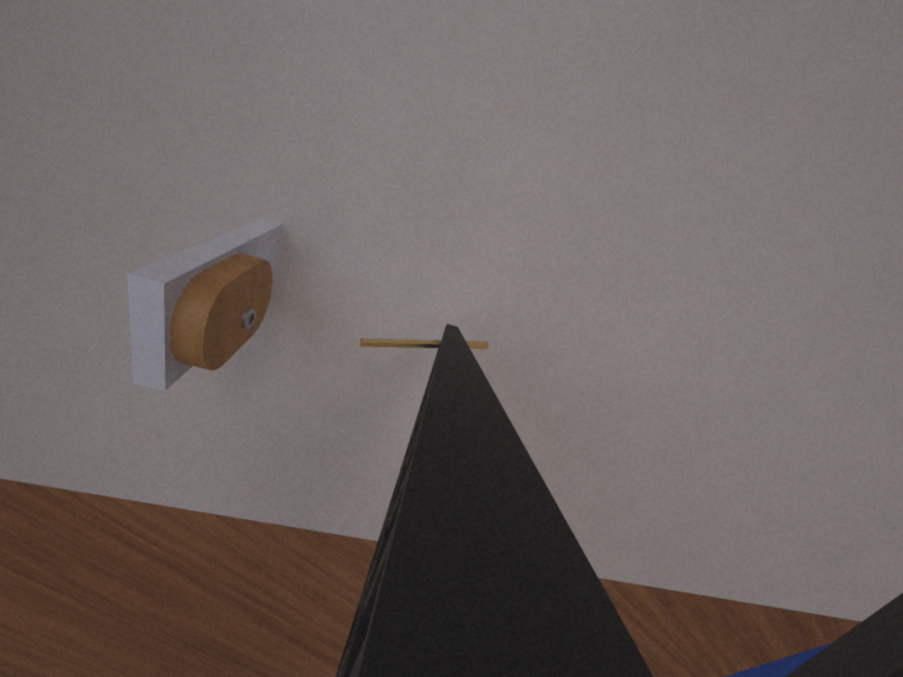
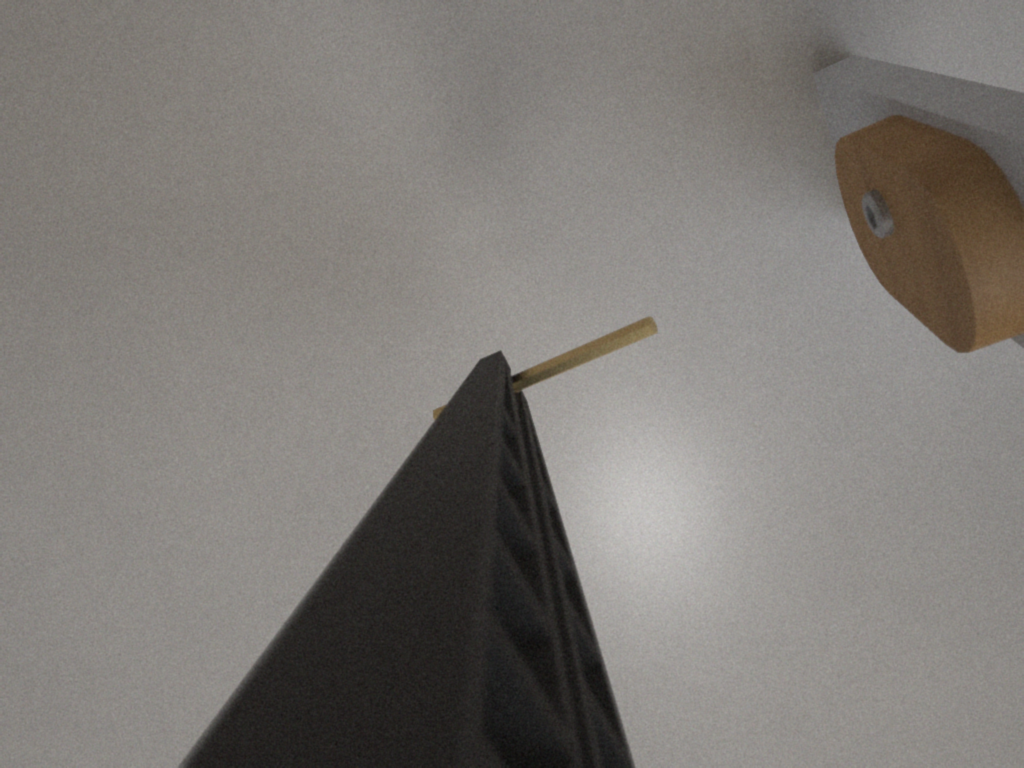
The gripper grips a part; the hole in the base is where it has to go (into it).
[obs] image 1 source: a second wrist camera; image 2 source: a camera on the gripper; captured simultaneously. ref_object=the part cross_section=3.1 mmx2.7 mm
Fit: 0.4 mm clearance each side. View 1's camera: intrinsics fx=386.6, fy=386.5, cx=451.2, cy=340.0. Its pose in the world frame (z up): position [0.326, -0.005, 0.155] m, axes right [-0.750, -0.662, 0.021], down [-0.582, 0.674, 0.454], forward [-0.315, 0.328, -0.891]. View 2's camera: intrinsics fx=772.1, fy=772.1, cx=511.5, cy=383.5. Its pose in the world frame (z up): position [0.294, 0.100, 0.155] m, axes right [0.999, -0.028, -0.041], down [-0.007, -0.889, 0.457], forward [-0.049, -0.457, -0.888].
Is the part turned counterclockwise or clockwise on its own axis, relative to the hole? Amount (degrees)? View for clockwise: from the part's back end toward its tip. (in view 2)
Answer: 0°

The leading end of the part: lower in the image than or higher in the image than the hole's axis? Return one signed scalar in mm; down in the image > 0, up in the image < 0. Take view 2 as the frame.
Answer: 2.7

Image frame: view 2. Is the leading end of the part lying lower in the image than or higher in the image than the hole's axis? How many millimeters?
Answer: 2.7 mm lower

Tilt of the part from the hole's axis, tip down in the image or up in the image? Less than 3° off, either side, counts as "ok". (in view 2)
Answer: ok

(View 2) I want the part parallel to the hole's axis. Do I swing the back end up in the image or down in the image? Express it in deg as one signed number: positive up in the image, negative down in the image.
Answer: 1

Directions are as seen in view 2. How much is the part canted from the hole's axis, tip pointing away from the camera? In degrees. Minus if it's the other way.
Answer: -17

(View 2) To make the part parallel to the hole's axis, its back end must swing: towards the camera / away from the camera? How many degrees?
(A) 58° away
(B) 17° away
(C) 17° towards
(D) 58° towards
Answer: C
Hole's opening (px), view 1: (251, 319)
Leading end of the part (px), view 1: (360, 342)
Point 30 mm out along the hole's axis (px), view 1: (349, 344)
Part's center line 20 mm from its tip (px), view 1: (422, 343)
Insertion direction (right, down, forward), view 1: [-0.95, -0.26, -0.16]
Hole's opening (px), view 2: (871, 216)
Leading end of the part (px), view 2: (653, 324)
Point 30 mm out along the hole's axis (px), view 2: (667, 299)
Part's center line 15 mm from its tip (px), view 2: (569, 360)
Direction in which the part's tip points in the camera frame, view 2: [0.80, -0.34, -0.50]
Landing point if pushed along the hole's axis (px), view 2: (878, 234)
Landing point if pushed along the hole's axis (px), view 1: (250, 313)

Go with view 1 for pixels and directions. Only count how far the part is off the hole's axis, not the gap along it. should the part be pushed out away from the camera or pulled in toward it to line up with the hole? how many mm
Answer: pushed out away from the camera, 2.1 mm

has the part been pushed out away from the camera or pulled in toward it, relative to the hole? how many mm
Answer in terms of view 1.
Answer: pulled in toward the camera, 2.1 mm
